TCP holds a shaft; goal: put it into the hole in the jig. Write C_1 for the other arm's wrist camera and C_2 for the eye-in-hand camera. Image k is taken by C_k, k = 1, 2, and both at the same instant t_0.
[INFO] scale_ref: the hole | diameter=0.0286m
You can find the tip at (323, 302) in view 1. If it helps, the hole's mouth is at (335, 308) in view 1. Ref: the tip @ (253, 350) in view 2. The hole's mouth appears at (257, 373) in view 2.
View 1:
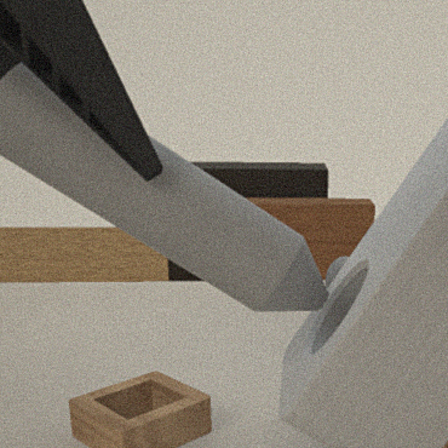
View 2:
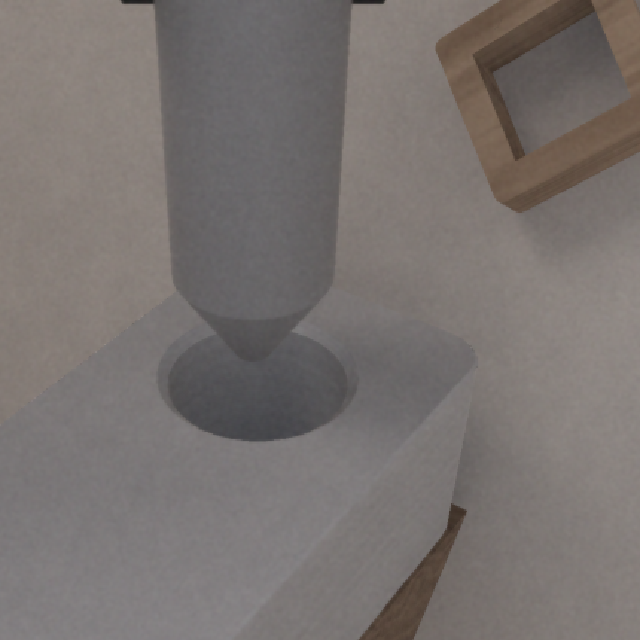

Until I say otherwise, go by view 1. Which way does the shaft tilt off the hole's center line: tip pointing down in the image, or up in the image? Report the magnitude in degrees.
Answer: 0°
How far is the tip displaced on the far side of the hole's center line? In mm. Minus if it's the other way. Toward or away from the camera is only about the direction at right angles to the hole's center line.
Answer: -1.0
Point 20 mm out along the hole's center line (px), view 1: (273, 268)
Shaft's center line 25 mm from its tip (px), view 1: (244, 252)
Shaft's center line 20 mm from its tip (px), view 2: (253, 236)
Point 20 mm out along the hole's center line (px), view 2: (258, 263)
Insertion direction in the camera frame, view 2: [0.00, 0.68, 0.73]
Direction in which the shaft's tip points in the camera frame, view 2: [0.00, 0.69, 0.73]
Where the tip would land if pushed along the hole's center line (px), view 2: (253, 370)
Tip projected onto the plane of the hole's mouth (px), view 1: (335, 309)
